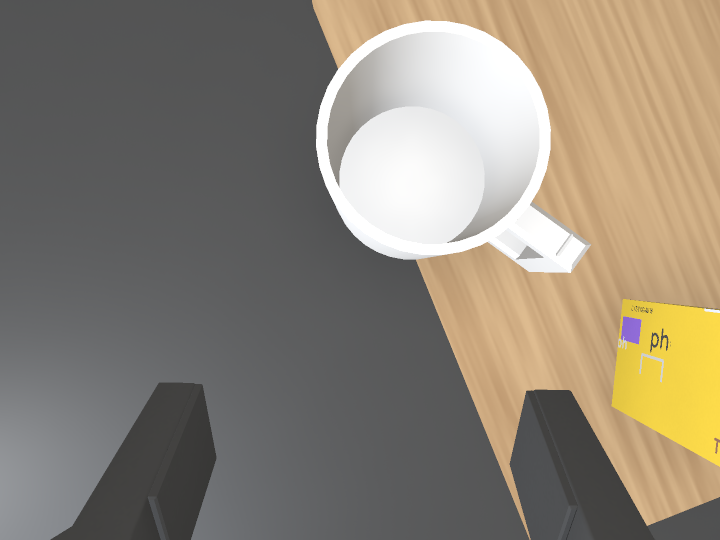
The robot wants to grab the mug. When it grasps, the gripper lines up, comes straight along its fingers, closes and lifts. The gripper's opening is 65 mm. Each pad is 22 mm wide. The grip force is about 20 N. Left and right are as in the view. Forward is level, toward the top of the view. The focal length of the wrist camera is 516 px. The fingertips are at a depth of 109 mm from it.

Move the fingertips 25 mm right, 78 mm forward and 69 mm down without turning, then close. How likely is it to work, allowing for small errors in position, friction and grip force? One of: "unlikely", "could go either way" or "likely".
unlikely

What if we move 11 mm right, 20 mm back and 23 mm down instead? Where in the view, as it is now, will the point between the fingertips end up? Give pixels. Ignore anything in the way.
(408, 475)

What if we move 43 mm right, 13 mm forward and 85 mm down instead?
(480, 322)

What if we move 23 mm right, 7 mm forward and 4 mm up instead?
(477, 396)

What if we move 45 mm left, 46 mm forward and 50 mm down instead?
(218, 226)
